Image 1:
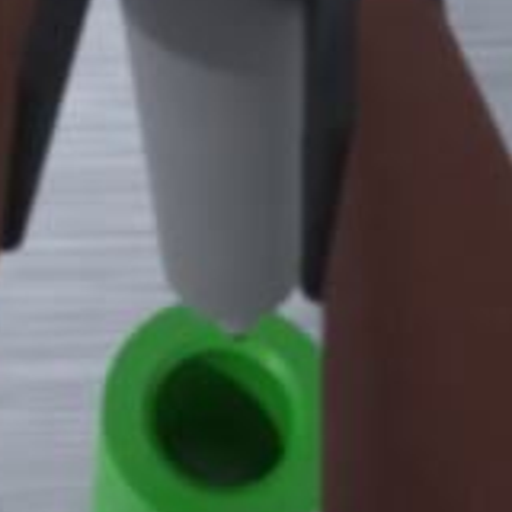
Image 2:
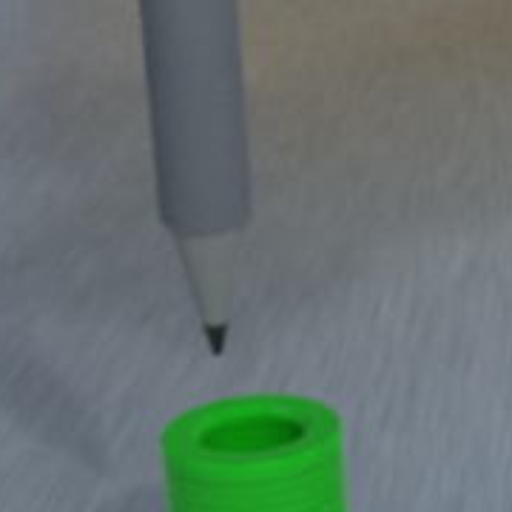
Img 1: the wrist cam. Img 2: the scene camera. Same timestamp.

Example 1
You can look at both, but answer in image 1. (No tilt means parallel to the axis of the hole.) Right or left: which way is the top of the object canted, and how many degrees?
Left, 6 degrees

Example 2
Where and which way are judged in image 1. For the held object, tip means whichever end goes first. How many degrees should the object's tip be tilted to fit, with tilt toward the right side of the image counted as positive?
-6°

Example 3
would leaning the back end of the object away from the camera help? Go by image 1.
yes

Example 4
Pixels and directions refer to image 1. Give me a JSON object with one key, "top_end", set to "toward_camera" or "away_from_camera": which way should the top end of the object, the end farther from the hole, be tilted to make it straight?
{"top_end": "away_from_camera"}

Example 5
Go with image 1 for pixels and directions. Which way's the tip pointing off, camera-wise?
Away from the camera.

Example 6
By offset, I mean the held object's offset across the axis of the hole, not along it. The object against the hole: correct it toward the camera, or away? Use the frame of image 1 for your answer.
toward the camera
